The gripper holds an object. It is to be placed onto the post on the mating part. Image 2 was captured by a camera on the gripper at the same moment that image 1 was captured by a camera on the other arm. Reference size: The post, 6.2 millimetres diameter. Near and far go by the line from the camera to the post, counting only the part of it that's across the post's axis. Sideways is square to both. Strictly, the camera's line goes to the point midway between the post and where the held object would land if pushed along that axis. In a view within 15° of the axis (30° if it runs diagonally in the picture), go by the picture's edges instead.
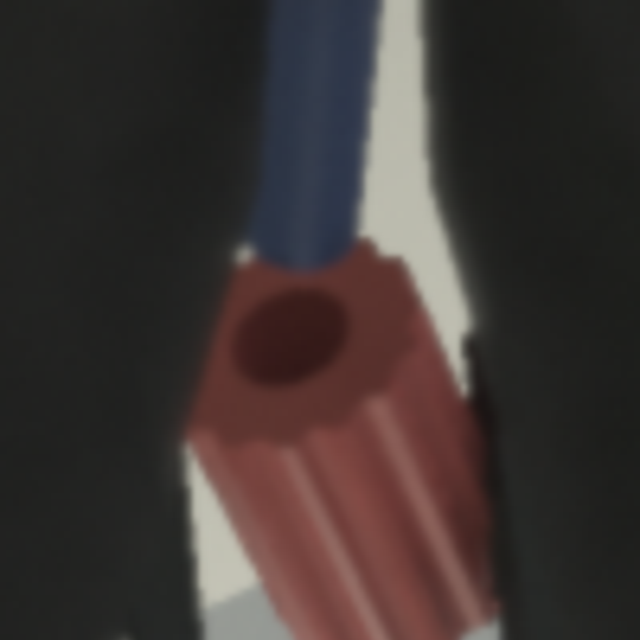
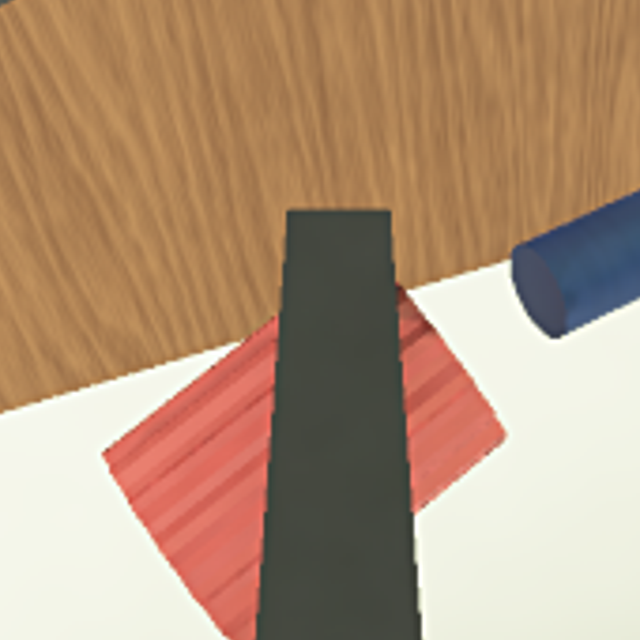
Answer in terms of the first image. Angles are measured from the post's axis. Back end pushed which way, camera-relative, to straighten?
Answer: Toward the camera.
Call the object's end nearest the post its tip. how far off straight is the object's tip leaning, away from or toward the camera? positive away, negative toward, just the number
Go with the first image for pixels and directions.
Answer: -4°
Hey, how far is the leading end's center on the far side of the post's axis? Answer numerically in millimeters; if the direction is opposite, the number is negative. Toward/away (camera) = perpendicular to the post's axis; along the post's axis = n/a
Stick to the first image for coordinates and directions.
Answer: 0.0
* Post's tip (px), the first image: (298, 227)
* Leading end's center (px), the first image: (290, 336)
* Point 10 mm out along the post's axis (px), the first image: (285, 367)
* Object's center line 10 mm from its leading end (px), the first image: (347, 456)
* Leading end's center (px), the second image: (433, 341)
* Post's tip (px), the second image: (537, 291)
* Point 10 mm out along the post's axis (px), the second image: (401, 356)
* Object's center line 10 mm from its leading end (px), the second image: (302, 447)
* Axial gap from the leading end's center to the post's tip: 7.7 mm
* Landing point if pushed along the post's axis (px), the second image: (537, 292)
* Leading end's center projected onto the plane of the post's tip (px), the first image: (299, 227)
